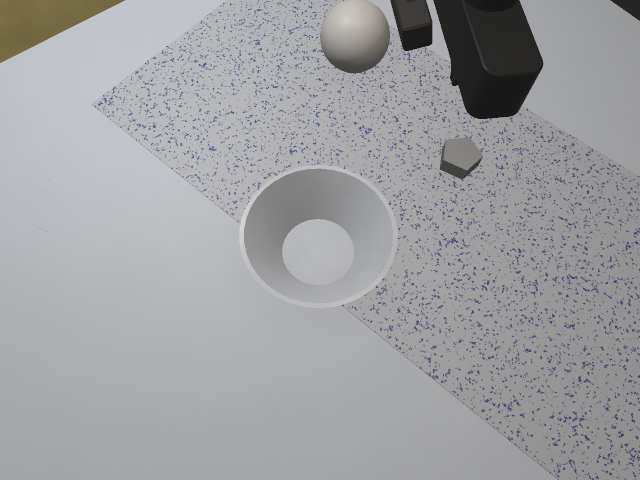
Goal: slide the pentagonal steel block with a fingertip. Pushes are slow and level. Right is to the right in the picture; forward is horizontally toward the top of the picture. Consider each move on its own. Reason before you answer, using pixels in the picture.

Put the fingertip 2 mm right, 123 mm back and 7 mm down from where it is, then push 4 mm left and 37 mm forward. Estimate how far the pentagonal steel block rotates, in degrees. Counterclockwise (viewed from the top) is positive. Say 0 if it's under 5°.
Center of mass: [459, 157]
Path: [472, 200] to [462, 163]
The line of the push goes through the center of mass.
That leaves almost no lever to turn it.
Answer: 0

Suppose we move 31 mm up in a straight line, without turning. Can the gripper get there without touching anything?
Path of the gripper's tip: [456, 81] to [465, 56]
Height above the table: 17 mm to 48 mm
Nothing is in the way.
Answer: Yes.

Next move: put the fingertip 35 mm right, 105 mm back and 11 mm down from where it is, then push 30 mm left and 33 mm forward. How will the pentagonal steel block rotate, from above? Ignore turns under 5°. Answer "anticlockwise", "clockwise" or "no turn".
Center of mass: [459, 157]
Path: [506, 184] to [467, 153]
Looking along the push, its line passes 10 mm right of the center of mass.
Pushing on the right turns it counterclockwise.
Answer: anticlockwise
